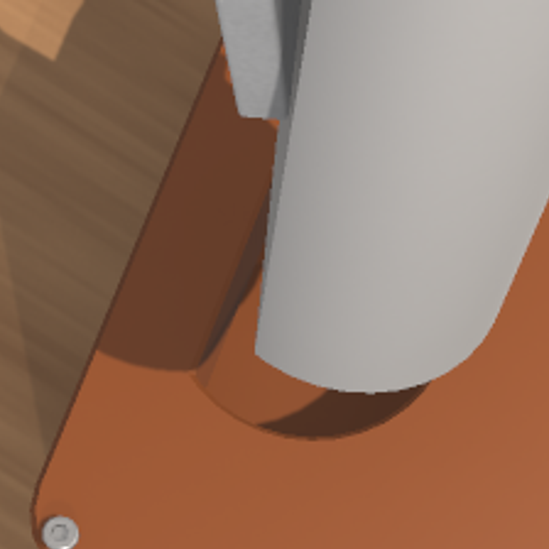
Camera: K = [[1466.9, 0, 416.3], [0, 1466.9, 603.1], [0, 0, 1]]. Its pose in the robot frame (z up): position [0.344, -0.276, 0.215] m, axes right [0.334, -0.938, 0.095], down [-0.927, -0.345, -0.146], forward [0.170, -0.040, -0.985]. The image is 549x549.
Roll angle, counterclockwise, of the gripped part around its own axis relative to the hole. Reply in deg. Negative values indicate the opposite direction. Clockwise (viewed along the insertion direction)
+14.9
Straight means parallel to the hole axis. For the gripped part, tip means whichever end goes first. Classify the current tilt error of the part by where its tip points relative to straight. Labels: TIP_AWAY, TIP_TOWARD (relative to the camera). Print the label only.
TIP_TOWARD
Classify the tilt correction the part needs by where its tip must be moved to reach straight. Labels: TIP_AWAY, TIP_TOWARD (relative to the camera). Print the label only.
TIP_AWAY
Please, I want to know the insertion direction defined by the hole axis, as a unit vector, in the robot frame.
[0.00, 0.00, -1.00]
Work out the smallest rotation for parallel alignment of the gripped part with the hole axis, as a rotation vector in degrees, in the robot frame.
[-1, -14, 0]
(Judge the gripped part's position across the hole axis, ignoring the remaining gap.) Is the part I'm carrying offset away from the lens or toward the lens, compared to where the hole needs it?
It's offset toward the lens.
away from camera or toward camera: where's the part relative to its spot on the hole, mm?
toward camera, 3 mm
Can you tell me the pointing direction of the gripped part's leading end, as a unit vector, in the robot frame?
[-0.24, 0.01, -0.97]
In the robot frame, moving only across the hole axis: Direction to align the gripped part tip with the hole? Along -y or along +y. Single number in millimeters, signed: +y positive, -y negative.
+5
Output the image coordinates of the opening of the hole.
(311, 299)
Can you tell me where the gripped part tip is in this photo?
(352, 262)
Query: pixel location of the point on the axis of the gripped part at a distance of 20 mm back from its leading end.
(381, 149)
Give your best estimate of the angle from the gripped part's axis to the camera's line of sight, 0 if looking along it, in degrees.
35.2
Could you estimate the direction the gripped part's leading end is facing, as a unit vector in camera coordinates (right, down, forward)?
[-0.19, 0.36, 0.92]
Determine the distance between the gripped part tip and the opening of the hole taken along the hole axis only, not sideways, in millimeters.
22
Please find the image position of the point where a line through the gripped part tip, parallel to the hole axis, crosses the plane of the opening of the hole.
(343, 327)
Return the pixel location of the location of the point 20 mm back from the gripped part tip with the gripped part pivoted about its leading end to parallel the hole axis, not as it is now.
(362, 187)
